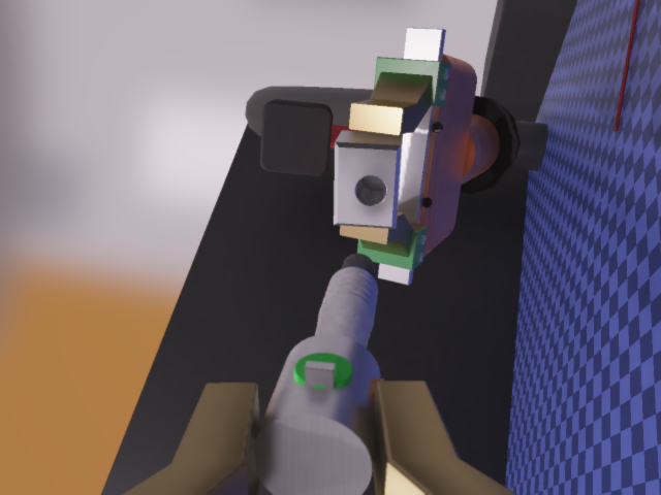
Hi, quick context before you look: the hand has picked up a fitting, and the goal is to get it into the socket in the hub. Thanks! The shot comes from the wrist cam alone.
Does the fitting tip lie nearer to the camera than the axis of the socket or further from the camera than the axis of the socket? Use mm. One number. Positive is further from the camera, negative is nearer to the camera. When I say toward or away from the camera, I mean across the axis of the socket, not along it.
16

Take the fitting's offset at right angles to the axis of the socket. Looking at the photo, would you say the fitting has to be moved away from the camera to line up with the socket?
No

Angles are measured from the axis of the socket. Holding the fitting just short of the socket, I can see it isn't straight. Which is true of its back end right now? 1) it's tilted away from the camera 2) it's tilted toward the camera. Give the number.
2

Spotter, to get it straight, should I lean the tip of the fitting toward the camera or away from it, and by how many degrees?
Toward the camera, 4°

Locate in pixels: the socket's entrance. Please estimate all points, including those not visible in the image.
[370, 190]

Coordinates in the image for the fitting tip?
[358, 267]

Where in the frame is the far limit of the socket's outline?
[367, 205]

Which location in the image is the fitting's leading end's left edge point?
[343, 263]

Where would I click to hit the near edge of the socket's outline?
[374, 176]

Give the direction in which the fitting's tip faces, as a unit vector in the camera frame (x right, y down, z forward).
[0.13, -0.37, 0.92]

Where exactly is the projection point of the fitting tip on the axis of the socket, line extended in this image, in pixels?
[362, 222]

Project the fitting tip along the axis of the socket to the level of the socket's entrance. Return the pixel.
[367, 231]

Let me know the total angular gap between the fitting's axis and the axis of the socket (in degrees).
4
